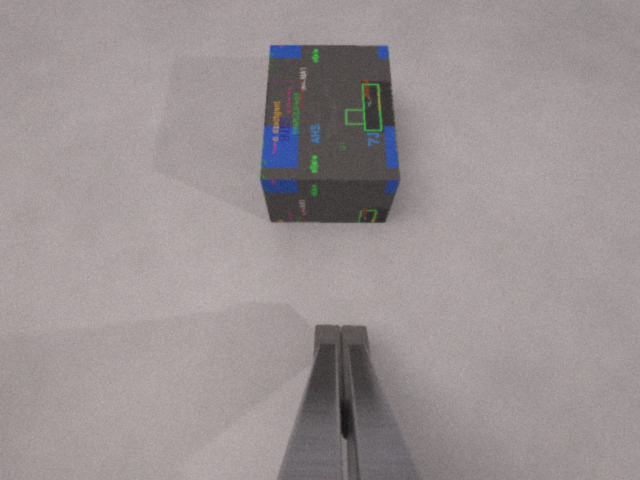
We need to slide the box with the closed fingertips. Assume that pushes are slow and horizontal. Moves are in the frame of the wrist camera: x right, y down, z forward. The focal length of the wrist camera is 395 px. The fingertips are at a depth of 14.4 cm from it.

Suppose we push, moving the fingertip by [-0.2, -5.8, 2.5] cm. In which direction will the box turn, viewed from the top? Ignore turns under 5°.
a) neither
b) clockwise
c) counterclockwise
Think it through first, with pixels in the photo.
The push goes from [339, 343] to [331, 194].
In the photo, it goes mostly up.
The center of mass is at [328, 135]. Projected to the push's height, it's at [328, 142].
The push's line passes through the center of mass.
Pushing up, through the center of mass, slides it with almost no turn.
Answer: a
